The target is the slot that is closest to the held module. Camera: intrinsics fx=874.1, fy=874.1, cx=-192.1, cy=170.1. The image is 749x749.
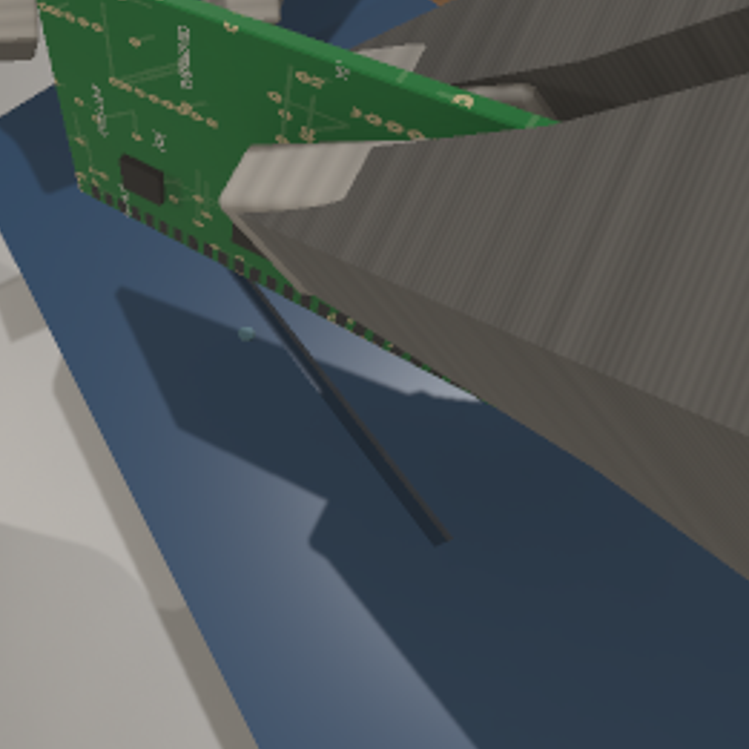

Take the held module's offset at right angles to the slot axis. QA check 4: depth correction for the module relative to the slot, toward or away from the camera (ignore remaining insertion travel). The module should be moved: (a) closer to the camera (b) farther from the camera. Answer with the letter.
b

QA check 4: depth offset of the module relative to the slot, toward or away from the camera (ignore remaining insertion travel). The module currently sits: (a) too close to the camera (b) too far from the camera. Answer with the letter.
a

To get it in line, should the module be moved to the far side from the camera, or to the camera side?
To the far side from the camera, 4.4 mm.

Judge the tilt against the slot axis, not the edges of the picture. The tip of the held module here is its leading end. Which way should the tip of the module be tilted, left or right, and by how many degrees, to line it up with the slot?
Right, 12 degrees

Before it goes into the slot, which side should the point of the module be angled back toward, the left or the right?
It should be angled back toward the right.

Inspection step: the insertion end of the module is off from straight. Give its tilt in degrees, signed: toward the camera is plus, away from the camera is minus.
-10°

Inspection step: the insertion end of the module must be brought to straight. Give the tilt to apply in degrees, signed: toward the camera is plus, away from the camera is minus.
10°

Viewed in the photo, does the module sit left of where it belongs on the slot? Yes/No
No

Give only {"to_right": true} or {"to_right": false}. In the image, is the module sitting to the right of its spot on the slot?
{"to_right": true}

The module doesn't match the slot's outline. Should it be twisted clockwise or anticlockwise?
clockwise

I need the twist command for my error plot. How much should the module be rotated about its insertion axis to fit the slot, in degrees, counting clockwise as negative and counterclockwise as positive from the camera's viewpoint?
-30°

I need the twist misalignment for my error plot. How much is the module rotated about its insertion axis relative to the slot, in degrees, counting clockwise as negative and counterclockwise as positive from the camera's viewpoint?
30°

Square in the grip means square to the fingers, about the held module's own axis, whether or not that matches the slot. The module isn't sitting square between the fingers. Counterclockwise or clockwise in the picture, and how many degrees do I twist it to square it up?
Counterclockwise, 6°
